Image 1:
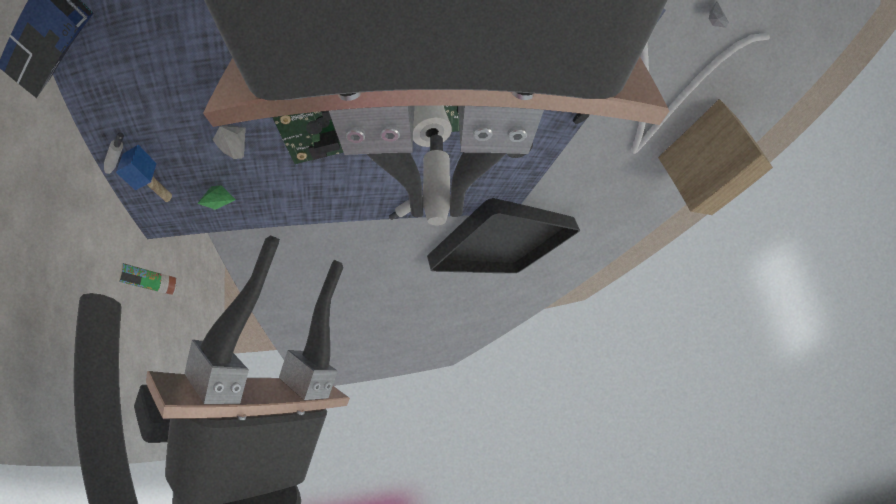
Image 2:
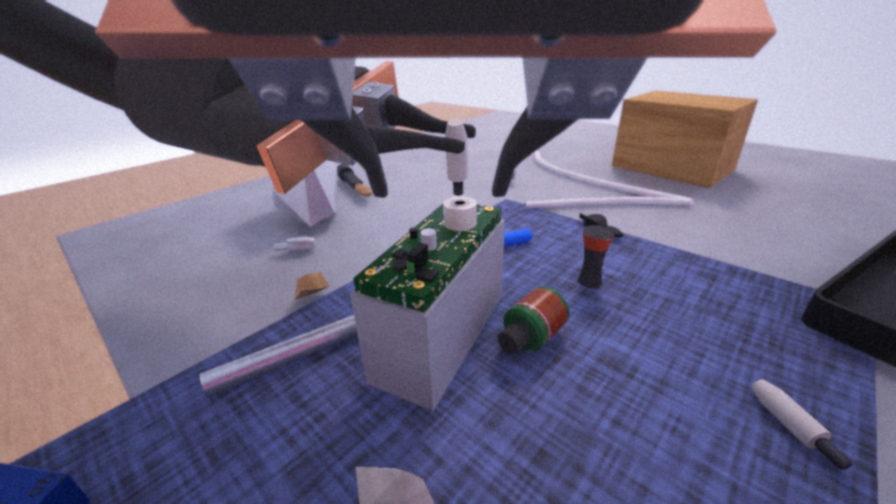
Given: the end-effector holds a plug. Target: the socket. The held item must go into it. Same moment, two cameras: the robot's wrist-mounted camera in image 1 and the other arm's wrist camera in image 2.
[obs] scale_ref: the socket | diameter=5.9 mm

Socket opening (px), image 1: (432, 132)
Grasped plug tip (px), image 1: (436, 137)
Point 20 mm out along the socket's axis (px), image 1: (443, 166)
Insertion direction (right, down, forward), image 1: [-0.24, -0.88, 0.41]
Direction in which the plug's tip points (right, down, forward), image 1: [-0.01, -0.93, 0.36]
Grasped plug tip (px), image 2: (458, 194)
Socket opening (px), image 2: (459, 202)
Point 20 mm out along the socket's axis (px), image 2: (459, 165)
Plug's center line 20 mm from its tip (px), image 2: (456, 160)
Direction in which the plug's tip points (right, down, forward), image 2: [0.06, 0.73, 0.68]
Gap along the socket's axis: 4 mm
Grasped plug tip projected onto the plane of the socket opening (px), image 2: (458, 201)
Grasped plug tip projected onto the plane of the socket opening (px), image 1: (434, 130)
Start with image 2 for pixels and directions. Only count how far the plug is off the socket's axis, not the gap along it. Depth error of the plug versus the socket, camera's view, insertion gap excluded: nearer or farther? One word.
farther
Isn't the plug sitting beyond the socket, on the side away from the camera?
Yes
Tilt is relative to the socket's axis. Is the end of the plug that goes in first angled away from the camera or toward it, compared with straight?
away
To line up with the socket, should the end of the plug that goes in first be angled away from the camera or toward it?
toward
